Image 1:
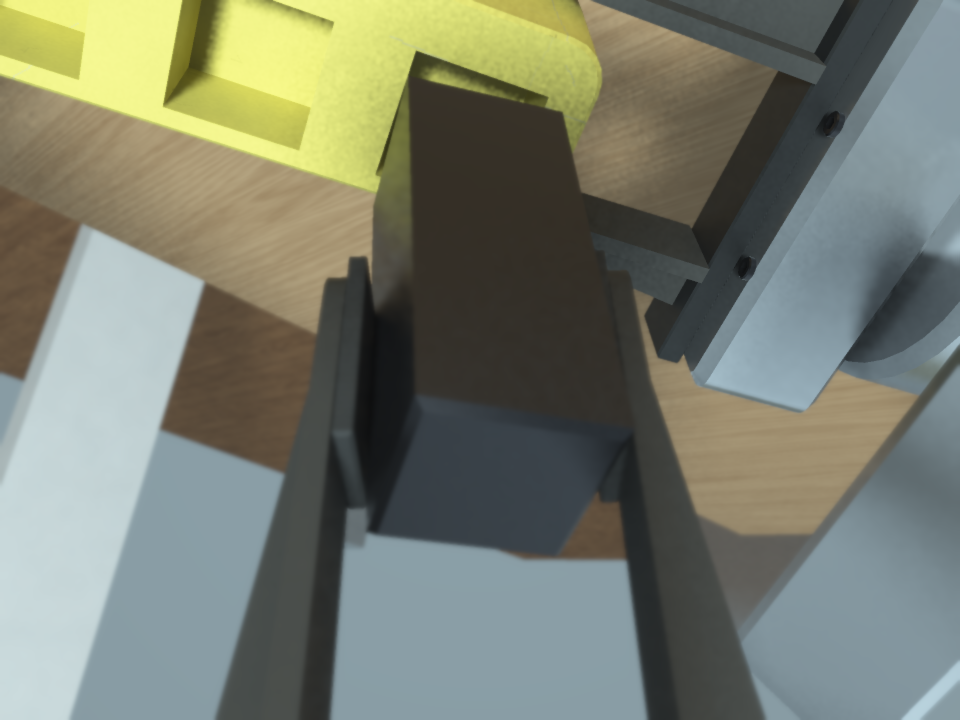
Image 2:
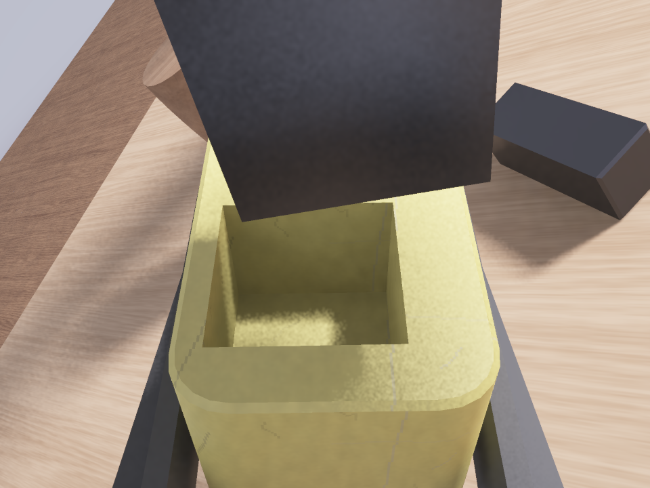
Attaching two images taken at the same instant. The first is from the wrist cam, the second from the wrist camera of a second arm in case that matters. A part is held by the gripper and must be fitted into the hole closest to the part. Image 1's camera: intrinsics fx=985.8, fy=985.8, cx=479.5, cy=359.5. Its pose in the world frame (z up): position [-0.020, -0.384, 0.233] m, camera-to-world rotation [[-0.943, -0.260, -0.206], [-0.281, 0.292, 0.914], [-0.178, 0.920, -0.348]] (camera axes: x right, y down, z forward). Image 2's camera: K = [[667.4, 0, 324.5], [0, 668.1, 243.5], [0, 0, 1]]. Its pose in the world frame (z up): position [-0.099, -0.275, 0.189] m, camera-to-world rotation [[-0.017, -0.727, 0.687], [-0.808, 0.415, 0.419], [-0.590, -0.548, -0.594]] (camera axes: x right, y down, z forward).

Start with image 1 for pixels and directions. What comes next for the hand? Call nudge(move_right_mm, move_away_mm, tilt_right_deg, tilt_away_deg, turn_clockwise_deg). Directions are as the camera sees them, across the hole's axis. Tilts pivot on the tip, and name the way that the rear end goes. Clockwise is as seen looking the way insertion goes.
nudge(-0.7, 5.8, -3, -9, 4)

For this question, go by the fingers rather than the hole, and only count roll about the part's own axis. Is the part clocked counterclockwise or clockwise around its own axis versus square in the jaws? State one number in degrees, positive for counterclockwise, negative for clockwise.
-18
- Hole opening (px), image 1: [460, 136]
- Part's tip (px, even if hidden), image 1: [464, 156]
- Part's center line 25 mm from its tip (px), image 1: [473, 259]
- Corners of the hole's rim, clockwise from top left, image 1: [415, 50], [549, 97], [499, 214], [375, 175]
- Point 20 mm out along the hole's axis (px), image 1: [459, 187]
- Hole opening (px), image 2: [306, 268]
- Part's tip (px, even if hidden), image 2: [352, 125]
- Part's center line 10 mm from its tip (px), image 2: [340, 47]
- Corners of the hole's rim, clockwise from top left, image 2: [222, 205], [392, 202], [408, 344], [202, 347]
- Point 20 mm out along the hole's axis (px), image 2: [299, 144]
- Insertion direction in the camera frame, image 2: [0.02, 0.69, 0.73]
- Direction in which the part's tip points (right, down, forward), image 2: [0.15, 0.60, 0.78]
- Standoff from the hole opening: 21 mm
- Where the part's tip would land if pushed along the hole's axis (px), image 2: [350, 259]
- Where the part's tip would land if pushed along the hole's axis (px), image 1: [464, 105]

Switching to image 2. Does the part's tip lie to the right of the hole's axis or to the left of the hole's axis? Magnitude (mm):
6 mm right

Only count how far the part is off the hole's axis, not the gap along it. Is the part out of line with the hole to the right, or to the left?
right

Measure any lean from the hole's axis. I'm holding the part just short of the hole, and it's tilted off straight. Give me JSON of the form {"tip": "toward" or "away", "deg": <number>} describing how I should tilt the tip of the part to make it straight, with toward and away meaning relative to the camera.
{"tip": "toward", "deg": 6}

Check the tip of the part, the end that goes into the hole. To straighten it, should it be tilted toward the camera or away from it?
Toward the camera
